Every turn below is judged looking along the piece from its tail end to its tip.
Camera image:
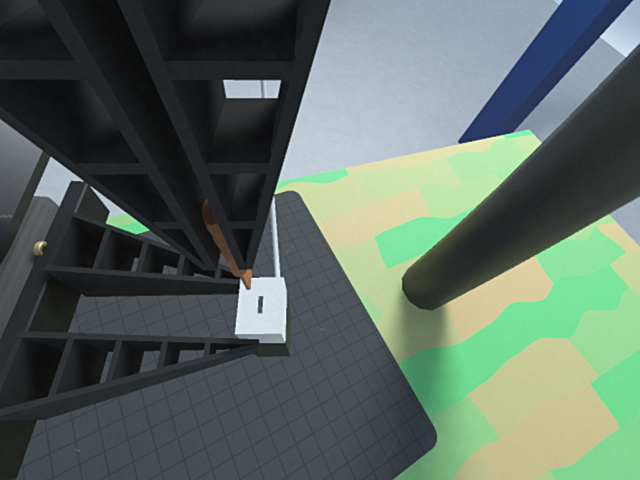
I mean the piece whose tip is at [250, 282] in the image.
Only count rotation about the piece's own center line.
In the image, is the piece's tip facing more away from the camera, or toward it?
away

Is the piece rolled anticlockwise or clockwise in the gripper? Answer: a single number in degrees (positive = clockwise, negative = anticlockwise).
0
